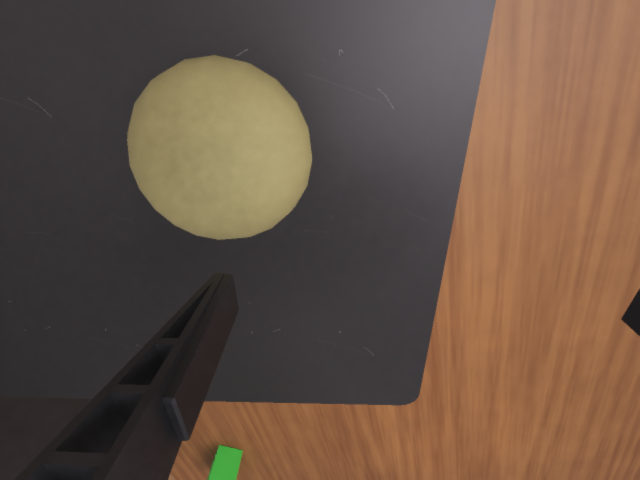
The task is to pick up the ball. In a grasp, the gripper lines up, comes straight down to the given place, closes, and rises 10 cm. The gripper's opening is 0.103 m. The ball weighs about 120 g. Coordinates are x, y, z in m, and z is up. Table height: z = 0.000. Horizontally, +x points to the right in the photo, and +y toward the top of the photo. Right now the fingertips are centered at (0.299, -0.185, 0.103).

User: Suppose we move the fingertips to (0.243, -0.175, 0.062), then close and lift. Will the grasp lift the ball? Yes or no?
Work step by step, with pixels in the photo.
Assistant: Open fingertips: (112, 196) and (391, 199)
Their height above the table: 0.062 m
Way in: clear.
The fingers overlap it by 0.010 m from their tips.
They meet a corner or a slope.
That's too steep for friction to hold.
Answer: No
